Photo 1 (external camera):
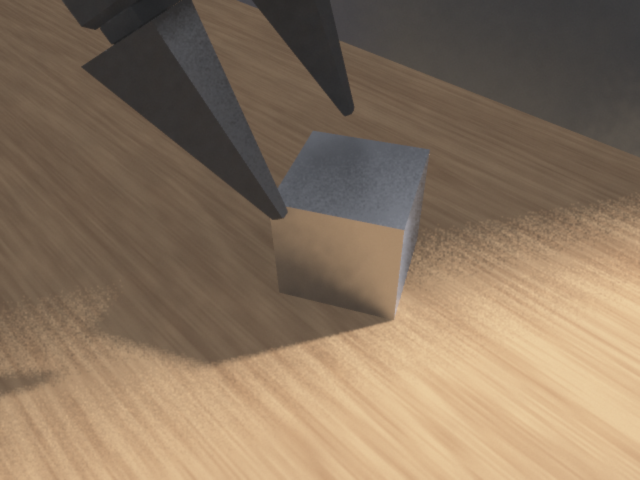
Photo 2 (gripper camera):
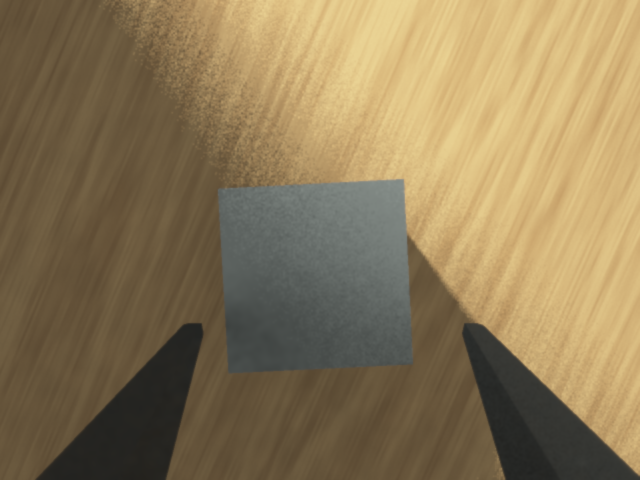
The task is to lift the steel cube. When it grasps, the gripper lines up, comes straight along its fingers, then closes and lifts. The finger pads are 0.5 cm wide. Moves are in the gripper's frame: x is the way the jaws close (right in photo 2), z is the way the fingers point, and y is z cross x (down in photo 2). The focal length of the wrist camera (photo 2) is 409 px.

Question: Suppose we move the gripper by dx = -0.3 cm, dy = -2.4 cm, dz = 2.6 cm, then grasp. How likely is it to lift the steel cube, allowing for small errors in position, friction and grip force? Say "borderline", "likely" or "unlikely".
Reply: borderline
